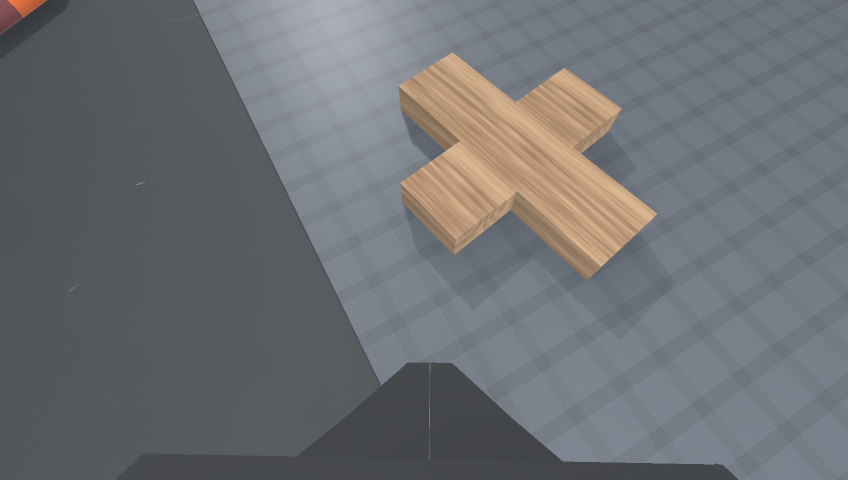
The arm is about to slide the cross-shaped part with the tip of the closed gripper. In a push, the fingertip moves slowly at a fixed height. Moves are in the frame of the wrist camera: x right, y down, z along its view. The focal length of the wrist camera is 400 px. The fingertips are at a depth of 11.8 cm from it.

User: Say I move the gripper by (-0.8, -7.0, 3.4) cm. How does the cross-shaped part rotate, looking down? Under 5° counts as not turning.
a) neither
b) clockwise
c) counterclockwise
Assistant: b

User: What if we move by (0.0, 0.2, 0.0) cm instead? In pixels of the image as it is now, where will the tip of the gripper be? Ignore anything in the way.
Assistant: (429, 396)

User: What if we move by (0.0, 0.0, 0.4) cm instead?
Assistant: (428, 384)
